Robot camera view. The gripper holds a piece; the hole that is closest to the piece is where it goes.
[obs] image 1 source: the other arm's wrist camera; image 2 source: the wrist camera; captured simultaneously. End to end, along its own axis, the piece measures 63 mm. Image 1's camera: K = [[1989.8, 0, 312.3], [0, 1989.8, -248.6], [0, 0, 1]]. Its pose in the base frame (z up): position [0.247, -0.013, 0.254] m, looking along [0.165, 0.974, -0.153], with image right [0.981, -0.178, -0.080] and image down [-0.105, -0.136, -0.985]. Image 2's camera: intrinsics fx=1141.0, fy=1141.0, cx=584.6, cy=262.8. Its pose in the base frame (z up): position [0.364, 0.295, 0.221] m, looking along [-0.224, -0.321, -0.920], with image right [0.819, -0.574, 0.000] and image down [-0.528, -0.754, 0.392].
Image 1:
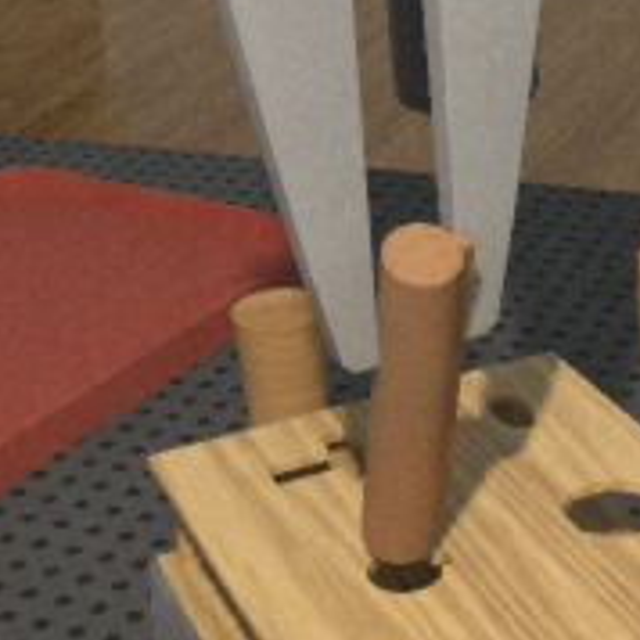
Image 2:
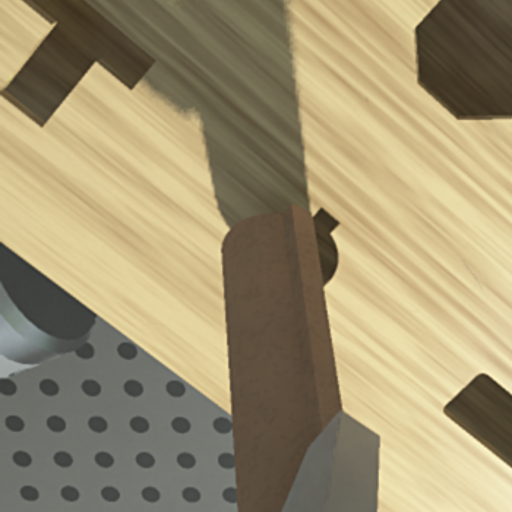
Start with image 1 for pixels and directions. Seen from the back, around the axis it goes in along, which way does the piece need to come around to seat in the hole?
Clockwise

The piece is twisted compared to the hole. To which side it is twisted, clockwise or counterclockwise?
Counterclockwise

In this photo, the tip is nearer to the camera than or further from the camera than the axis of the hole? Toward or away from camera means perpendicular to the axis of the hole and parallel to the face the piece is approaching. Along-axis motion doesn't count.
further

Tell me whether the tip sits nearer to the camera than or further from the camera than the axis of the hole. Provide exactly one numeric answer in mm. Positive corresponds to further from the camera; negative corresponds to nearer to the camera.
4

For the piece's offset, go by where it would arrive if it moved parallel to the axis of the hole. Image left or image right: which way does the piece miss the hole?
Image left

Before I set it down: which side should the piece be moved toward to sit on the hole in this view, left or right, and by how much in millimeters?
Right, 1 millimeter

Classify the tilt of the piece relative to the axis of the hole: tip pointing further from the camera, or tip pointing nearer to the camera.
further
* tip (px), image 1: (397, 533)
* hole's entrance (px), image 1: (404, 570)
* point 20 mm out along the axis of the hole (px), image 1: (395, 451)
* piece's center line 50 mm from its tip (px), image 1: (416, 316)
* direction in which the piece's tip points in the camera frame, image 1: [-0.03, 0.84, 0.54]
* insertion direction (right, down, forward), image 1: [0.08, 0.99, 0.15]
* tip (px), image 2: (268, 245)
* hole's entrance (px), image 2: (294, 254)
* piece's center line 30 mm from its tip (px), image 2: (287, 418)
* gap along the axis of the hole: 4 mm
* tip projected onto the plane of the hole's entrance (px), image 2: (276, 233)
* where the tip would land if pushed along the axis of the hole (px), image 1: (399, 558)
